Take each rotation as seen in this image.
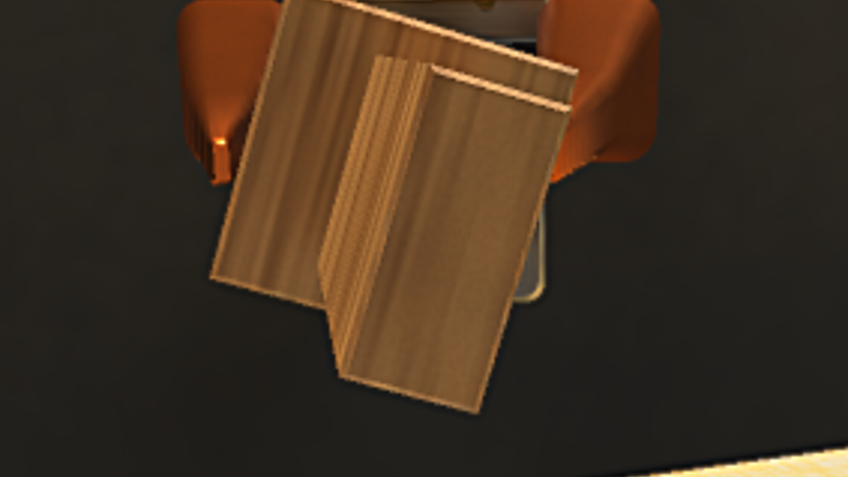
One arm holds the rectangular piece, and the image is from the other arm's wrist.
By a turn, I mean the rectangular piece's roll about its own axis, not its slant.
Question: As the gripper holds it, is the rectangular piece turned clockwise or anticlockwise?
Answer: clockwise
